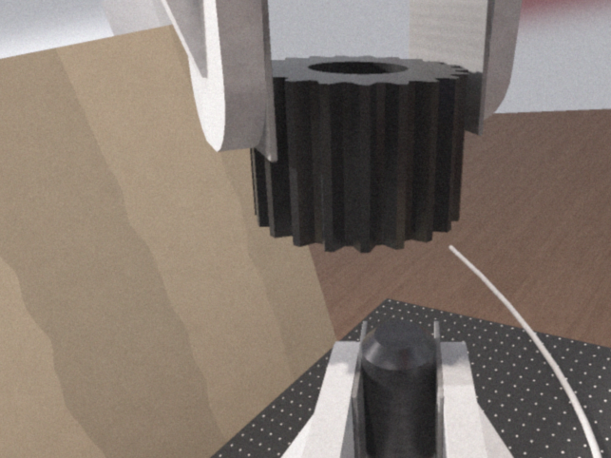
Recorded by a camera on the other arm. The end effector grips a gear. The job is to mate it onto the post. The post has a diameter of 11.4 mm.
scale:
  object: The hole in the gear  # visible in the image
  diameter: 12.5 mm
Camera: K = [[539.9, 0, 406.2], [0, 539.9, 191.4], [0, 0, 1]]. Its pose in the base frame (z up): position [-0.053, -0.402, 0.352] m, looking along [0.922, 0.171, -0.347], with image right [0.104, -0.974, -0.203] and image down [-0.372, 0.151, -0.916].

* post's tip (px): (398, 333)
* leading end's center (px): (359, 207)
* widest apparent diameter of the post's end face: 49 px
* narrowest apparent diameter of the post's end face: 30 px
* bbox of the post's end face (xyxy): [374, 319, 423, 349]
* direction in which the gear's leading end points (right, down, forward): [-0.02, 0.94, 0.34]

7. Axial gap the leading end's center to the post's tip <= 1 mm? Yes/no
no
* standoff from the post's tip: 20.4 mm
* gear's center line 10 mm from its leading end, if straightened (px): (356, 136)
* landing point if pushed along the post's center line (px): (364, 333)

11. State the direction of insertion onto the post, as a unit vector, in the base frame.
[-0.01, 0.19, -0.98]

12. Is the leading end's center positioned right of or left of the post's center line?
left

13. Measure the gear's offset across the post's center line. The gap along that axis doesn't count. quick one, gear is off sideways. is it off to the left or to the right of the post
to the left

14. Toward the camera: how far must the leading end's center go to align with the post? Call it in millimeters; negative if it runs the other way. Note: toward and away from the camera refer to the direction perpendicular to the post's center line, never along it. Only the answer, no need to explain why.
0.5

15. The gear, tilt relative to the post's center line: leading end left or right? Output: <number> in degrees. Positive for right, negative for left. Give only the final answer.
-2

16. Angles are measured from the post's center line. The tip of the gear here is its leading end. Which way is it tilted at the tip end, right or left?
left

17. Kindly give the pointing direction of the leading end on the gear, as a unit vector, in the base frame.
[-0.04, 0.22, -0.97]

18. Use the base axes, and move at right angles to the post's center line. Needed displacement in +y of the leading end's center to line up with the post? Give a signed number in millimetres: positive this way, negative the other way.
-5.0

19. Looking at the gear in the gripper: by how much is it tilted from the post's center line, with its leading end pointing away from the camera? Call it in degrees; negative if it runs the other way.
-1
